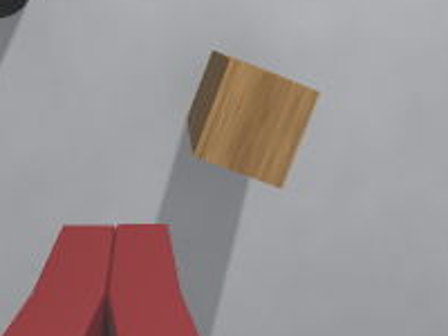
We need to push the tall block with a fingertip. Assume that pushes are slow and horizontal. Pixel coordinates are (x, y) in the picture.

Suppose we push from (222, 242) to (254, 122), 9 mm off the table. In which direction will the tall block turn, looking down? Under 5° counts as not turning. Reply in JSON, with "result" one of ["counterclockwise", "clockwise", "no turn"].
{"result": "counterclockwise"}
